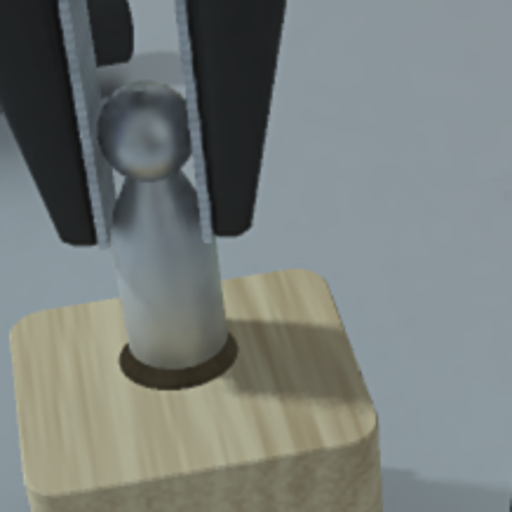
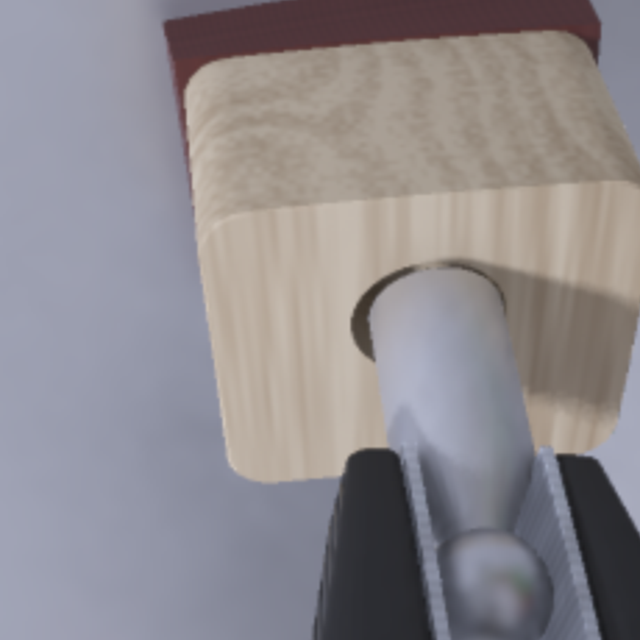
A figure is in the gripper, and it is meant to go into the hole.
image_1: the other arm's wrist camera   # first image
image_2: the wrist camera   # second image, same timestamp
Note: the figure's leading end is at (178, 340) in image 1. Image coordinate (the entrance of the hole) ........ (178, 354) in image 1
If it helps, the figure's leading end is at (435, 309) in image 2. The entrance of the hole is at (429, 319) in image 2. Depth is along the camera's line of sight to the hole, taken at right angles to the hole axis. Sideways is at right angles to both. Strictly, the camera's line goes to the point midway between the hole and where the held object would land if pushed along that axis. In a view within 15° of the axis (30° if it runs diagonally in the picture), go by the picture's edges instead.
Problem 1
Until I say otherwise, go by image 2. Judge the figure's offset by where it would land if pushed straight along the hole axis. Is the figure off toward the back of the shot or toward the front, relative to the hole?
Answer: Toward the front
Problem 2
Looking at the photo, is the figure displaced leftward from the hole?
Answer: No
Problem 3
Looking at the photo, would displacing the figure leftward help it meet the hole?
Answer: Yes
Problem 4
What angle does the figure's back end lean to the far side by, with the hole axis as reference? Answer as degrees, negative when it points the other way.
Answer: +3
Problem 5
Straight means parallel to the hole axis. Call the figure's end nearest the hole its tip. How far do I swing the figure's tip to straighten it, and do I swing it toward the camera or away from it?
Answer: 3°, away from the camera
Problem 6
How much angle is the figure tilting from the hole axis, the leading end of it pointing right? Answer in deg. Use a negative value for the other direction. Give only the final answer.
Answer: +1
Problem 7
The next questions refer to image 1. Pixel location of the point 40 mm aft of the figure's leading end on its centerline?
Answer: (140, 88)
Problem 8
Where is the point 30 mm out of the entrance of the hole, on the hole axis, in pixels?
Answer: (151, 164)
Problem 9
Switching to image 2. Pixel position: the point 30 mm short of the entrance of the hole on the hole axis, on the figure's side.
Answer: (476, 556)
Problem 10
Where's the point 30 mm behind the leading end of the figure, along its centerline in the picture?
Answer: (479, 561)
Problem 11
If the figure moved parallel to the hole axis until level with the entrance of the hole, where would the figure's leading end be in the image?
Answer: (433, 304)
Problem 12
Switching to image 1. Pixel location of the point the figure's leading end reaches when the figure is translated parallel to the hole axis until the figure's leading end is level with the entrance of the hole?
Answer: (179, 344)
